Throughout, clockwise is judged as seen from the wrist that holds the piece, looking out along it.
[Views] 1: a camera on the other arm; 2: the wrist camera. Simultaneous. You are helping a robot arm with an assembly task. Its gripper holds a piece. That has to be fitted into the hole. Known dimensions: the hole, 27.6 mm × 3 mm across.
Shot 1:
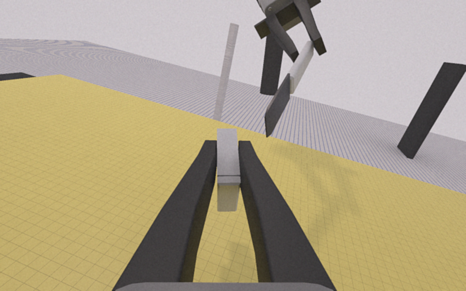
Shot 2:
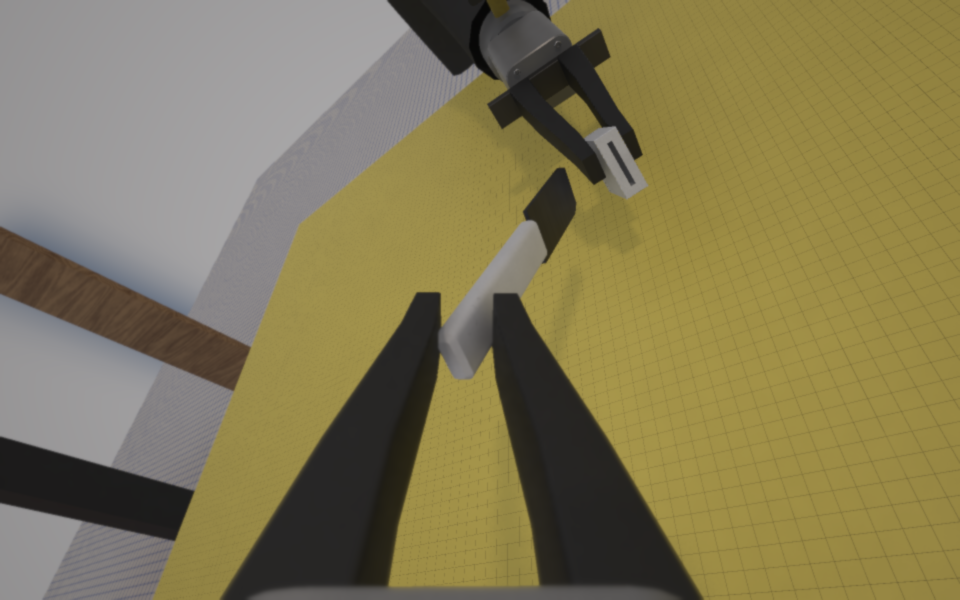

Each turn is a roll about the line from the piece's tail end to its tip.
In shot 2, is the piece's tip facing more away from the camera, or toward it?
away
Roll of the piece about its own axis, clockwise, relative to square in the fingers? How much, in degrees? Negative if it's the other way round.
-26
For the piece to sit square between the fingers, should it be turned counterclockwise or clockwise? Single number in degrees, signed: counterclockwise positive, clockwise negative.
-26
